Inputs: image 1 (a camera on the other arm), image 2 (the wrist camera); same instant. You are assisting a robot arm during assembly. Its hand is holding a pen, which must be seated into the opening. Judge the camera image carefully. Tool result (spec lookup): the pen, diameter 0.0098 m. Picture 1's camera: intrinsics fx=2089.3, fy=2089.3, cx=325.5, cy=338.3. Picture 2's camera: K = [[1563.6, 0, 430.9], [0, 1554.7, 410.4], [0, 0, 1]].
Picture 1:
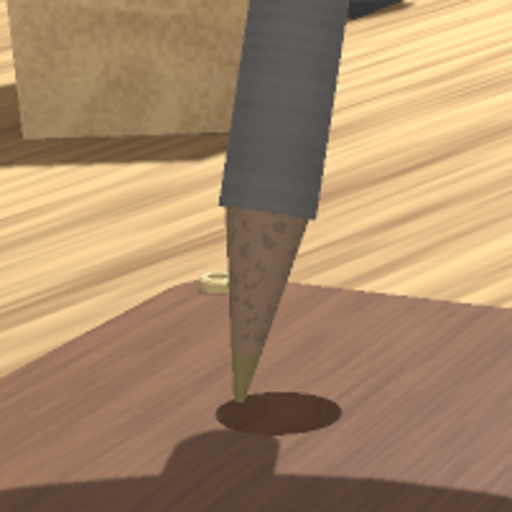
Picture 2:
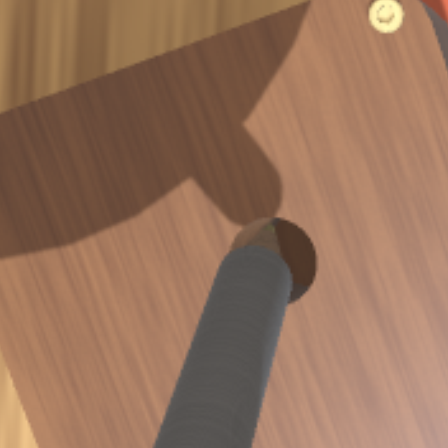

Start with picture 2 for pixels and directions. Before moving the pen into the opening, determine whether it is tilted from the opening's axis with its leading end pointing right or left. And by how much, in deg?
left, 4°

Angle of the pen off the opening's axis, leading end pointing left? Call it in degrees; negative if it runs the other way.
4

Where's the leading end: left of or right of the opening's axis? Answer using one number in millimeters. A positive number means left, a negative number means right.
-0.3

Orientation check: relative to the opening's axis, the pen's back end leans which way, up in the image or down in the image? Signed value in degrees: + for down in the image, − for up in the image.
18

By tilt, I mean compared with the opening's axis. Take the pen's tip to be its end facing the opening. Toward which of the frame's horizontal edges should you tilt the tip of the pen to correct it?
Toward the bottom edge

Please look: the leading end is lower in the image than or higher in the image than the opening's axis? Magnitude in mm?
higher, 5.1 mm

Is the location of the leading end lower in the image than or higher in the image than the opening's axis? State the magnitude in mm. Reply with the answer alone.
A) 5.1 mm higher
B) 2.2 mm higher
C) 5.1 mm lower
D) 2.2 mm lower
A
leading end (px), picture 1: (238, 401)
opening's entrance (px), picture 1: (278, 412)
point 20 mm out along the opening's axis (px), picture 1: (274, 221)
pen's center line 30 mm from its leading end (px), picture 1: (284, 101)
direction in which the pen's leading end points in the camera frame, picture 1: [-0.15, 0.99, 0.03]
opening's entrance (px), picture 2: (272, 262)
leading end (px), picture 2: (270, 227)
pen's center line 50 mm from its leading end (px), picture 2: (220, 390)
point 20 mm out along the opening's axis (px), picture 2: (242, 275)
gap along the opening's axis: 2.5 mm
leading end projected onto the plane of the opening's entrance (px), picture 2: (274, 226)
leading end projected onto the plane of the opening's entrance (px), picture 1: (239, 425)

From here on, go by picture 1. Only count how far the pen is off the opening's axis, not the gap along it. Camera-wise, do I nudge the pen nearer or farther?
farther

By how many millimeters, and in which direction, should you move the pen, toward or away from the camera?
3.3 mm away from the camera

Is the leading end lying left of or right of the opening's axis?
left

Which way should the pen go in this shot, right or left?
It should go right.

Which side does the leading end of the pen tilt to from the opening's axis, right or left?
left

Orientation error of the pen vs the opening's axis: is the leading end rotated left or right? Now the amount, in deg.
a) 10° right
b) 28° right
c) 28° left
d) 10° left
d
